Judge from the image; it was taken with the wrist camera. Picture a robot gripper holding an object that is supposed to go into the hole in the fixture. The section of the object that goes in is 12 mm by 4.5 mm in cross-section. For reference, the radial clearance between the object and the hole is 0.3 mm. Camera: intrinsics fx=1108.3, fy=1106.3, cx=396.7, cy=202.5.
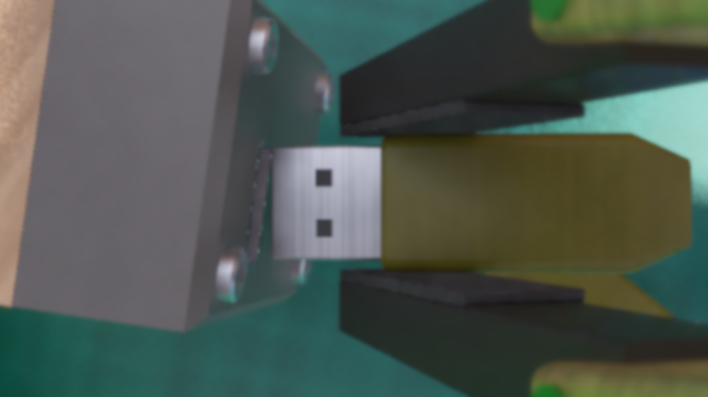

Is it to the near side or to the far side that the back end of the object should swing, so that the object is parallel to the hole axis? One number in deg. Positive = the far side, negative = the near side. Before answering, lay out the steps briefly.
If it were straight, the object would be seen about 78° from end-on
It's seen about 77° from end-on
Its back end leans 78 - 77 = 1° to the near side, so its leading end points to the far side
So: 1
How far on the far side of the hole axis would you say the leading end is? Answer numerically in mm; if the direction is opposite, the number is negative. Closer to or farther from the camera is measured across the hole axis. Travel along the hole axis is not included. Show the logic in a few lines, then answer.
Leading end at (275, 202), hole at (258, 205)
Gap along the axis ≈ 1.5 mm
Pushed straight in, it lands at (262, 201)
Its miss has a component of 3.0 px to the far side
Scale that way ≈ 2.05 px/mm
Offset = 3.0 / 2.05 = 1.5 mm
So: 1.5
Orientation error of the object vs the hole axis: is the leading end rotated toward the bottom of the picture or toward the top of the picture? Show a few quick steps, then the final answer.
Leading end at (275, 202)
30 mm back along its center line: (556, 202)
If it were straight, that would be at (553, 241)
The difference has a component of 38.0 px toward the top of the picture
At about 9.49 px/mm, that's 38.0 / 9.49 = 4.0 mm
Its back end leans asin(4.0 / 30) = 8° that way, so its leading end points toward the bottom of the picture
So: down
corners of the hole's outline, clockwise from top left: (261, 145), (271, 149), (255, 263), (245, 264)
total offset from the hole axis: 1.6 mm
